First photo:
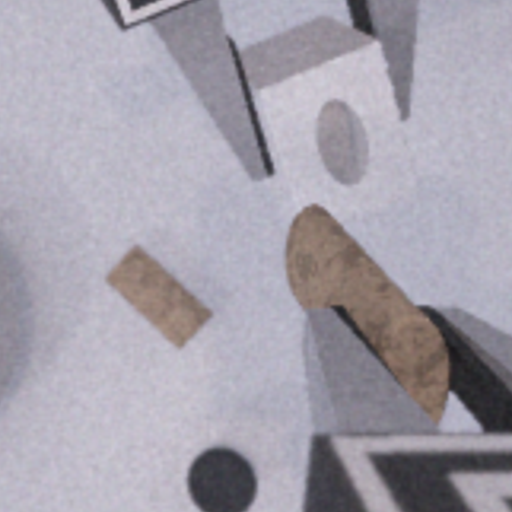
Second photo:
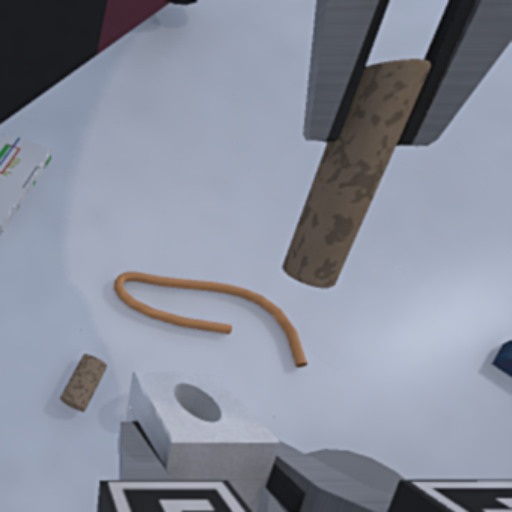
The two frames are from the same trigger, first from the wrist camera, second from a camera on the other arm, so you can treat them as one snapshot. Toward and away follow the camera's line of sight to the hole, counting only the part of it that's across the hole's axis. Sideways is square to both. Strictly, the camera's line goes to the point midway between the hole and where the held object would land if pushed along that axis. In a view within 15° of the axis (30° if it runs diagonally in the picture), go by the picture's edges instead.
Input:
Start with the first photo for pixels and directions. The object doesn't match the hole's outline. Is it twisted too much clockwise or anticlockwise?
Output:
clockwise
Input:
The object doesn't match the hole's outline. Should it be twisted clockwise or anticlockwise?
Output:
anticlockwise
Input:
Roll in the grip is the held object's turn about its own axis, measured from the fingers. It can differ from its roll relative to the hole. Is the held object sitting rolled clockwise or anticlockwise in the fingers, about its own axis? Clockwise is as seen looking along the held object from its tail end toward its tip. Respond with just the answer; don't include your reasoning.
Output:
Anticlockwise
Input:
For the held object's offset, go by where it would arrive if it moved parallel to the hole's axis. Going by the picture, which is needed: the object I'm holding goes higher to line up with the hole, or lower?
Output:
higher
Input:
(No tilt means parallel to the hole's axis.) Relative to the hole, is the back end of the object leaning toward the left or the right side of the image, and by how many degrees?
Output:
Toward the left side, 3 degrees
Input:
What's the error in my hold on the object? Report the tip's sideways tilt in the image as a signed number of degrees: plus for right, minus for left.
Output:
3°
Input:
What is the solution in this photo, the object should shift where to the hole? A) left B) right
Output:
B
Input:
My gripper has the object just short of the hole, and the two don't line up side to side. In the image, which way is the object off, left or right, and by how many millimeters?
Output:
Left, 15 mm
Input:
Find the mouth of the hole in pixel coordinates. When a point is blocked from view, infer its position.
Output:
(342, 143)
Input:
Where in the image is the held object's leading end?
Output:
(312, 256)
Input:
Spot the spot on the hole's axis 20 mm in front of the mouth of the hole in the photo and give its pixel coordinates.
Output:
(397, 187)
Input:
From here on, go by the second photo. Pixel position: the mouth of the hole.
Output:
(196, 401)
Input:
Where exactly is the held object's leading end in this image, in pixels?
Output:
(306, 276)
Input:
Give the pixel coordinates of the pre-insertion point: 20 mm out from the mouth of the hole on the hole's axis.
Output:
(216, 314)
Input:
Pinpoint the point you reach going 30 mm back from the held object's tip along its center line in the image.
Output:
(379, 91)
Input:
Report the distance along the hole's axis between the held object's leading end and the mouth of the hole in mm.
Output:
28 mm
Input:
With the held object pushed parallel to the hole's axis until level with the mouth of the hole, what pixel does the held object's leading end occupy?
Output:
(267, 399)
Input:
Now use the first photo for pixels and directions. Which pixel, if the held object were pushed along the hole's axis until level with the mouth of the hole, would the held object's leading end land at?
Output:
(252, 183)
